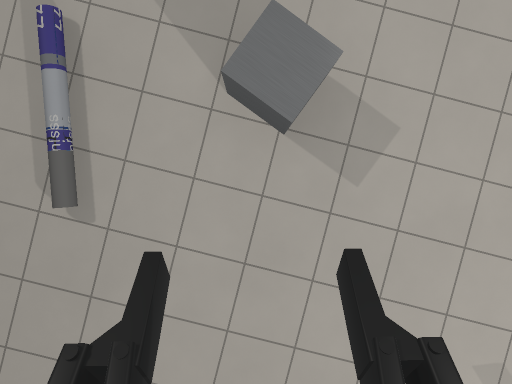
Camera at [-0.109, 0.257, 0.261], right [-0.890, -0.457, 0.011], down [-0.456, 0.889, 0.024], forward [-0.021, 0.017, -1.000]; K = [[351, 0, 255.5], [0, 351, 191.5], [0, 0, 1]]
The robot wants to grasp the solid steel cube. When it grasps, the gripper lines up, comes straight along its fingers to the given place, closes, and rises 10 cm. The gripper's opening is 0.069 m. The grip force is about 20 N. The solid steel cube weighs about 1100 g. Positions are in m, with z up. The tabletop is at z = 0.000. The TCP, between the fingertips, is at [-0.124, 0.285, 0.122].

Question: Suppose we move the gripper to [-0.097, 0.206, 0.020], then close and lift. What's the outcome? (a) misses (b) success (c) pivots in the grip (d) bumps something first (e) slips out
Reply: e
